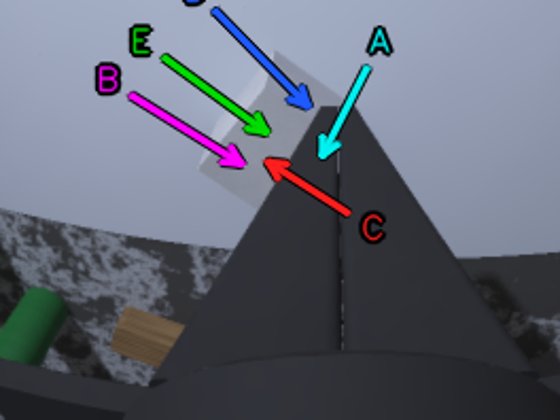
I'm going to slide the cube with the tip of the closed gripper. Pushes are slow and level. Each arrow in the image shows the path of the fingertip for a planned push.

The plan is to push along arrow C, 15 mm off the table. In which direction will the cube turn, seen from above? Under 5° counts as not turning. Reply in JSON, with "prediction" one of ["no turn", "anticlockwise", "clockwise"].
{"prediction": "clockwise"}
